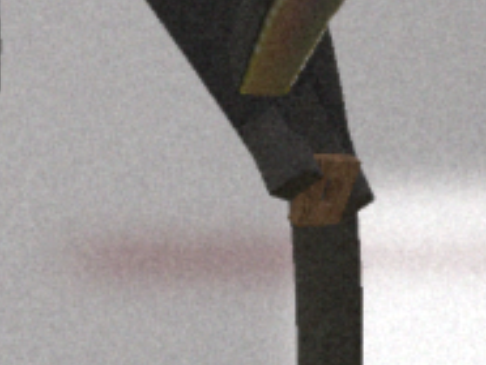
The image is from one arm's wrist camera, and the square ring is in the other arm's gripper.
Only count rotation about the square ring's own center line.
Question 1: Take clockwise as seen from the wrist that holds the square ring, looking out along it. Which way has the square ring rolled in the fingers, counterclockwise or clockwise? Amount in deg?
Clockwise, 13°

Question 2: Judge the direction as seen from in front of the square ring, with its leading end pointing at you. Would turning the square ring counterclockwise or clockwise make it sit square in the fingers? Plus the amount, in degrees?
Clockwise, 13°

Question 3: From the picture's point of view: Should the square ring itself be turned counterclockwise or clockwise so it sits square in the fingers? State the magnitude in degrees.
Clockwise, 13°
